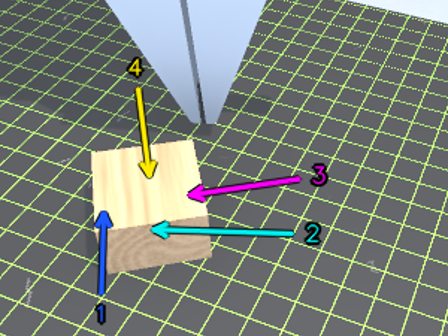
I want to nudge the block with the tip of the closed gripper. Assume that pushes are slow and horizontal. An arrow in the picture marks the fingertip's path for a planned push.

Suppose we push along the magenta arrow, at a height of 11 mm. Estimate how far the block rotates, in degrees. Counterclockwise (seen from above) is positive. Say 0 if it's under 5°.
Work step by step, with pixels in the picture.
The push goes from (298, 179) to (190, 194).
In the picture, it goes mostly left.
The center of mass is at (151, 204).
The push's line passes through the center of mass.
Pushing left, through the center of mass, slides it with almost no turn.
Answer: 0
